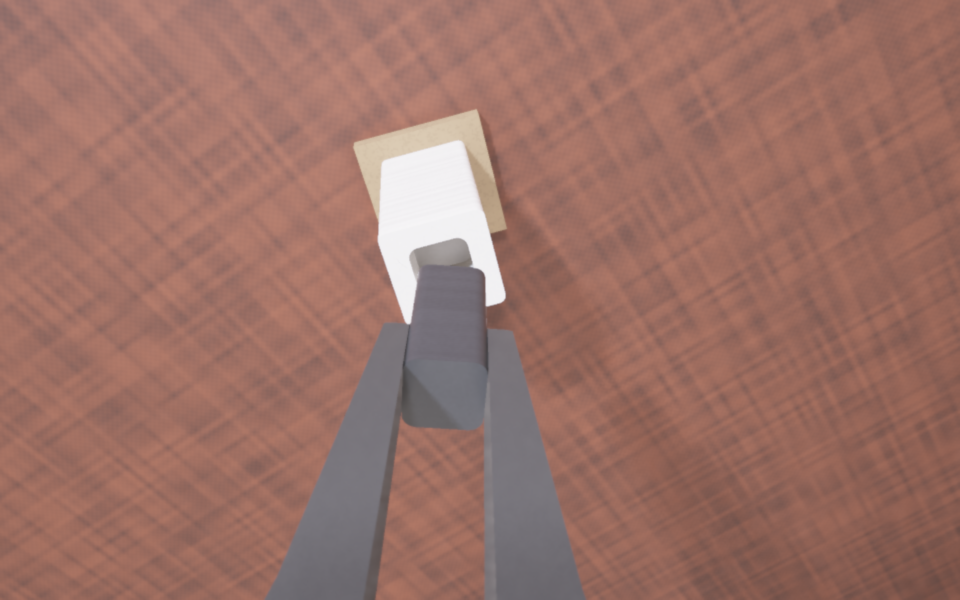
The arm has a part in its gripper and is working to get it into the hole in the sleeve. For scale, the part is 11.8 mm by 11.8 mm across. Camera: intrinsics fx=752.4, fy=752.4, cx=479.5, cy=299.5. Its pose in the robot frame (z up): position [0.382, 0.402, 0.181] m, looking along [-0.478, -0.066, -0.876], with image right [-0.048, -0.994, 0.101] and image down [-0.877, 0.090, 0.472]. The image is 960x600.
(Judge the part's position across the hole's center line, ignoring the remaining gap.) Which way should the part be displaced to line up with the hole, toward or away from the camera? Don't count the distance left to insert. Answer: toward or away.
away

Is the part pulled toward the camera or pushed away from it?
pulled

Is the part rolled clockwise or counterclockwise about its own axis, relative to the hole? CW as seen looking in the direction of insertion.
clockwise

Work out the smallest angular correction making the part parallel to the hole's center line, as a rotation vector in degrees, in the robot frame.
[6, 0, 0]

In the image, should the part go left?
Yes

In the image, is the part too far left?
No

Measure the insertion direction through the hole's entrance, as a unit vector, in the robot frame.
[0.00, 0.00, -1.00]

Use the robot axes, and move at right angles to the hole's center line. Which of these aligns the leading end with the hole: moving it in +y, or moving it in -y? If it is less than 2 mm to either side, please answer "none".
none

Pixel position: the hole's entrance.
(443, 269)

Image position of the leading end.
(450, 296)

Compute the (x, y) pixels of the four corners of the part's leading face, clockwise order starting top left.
(418, 263), (486, 268), (481, 327), (415, 322)

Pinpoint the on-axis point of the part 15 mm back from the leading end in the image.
(447, 341)

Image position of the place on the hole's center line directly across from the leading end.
(450, 317)

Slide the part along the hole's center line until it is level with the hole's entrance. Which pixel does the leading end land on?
(444, 250)
